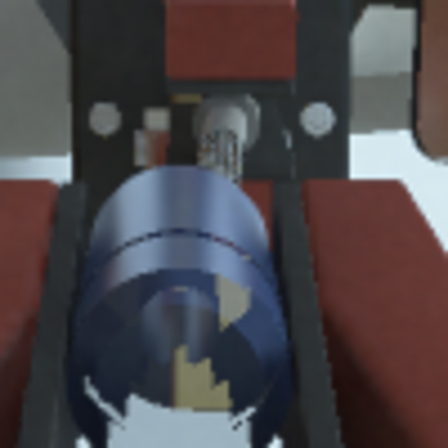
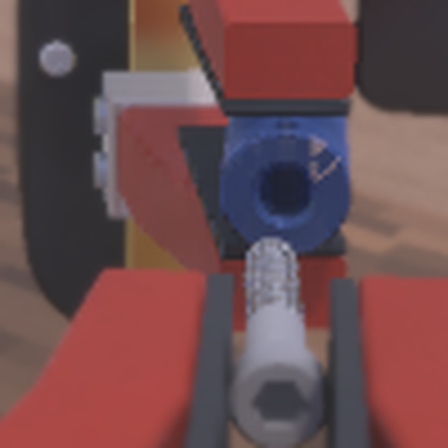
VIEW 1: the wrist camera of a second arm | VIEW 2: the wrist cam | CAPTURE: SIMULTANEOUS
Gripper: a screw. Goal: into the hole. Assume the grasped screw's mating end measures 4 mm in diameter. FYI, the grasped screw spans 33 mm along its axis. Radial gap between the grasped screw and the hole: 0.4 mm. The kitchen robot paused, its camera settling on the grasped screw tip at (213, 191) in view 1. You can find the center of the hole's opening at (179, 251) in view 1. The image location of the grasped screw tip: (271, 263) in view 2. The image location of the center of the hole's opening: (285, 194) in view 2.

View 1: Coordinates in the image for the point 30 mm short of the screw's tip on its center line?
(226, 124)
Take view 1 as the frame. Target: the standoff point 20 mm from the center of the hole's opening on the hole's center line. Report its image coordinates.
(179, 196)
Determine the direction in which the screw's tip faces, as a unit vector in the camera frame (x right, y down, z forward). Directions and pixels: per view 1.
[-0.06, 0.18, -0.98]
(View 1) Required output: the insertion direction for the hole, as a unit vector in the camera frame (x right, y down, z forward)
[0.00, 0.15, -0.99]
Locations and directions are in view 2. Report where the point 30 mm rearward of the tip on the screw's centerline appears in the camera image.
(278, 390)
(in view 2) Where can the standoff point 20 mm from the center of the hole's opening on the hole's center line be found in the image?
(283, 266)
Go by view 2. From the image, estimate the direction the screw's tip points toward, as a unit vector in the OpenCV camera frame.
[-0.01, -0.25, 0.97]
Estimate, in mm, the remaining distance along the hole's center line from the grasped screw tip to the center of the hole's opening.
27.2 mm
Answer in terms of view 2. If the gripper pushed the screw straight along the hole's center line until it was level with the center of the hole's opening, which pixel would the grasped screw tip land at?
(275, 165)
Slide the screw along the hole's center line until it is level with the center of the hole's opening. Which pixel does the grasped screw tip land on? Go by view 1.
(219, 265)
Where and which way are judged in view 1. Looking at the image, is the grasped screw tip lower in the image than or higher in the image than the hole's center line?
lower
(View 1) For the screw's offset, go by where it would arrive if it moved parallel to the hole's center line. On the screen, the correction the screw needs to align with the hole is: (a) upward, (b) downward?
(a) upward
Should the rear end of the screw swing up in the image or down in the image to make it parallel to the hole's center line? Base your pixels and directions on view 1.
down
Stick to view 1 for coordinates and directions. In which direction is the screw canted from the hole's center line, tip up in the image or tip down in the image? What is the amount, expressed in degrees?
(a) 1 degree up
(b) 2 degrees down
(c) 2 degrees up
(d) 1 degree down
b
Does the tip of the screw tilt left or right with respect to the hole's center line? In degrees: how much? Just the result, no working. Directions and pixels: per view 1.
left, 3 degrees
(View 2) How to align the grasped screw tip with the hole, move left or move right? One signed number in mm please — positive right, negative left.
1.0
